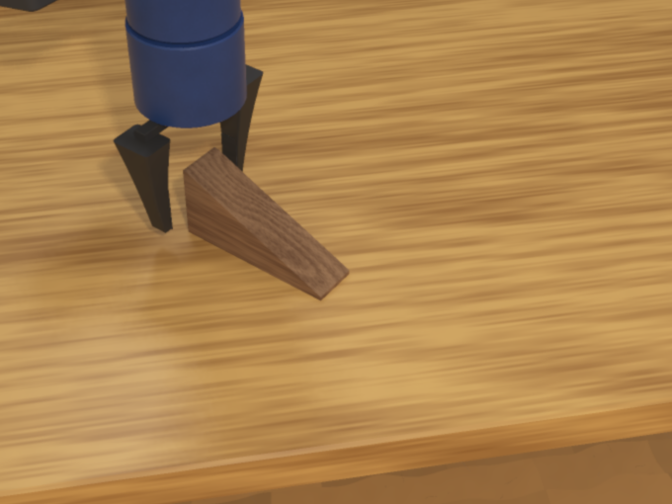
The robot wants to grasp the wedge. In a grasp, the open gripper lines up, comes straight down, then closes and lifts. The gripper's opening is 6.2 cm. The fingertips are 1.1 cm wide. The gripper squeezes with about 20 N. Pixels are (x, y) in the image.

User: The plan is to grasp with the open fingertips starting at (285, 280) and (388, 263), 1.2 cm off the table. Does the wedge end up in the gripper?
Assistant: No.
